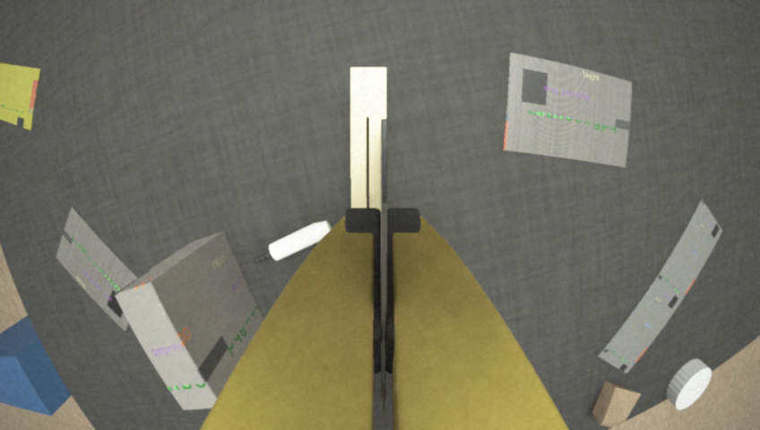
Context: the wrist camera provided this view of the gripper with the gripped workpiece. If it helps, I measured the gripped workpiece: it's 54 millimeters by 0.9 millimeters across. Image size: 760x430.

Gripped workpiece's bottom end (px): (381, 195)
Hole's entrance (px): (367, 185)
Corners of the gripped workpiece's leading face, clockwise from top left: (380, 130), (382, 130), (382, 256), (380, 256)
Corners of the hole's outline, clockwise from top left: (366, 119), (369, 119), (369, 248), (366, 248)
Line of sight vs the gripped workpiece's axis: 10.3°
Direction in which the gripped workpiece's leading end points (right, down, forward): [0.00, -0.23, 0.97]
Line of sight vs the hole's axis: 8.9°

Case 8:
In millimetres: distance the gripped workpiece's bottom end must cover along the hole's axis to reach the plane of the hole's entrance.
Can't tell exactly from nearly end-on: probably 0 to 7 mm. A look from the side would settle it.
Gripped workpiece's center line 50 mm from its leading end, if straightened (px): (382, 230)

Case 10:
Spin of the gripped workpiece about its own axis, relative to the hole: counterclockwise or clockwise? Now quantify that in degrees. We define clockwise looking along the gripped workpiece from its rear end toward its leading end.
Counterclockwise, 0.1°

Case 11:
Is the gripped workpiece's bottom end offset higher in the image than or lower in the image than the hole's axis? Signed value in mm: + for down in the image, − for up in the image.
4

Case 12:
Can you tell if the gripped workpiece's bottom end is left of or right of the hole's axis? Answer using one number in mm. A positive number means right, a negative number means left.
5
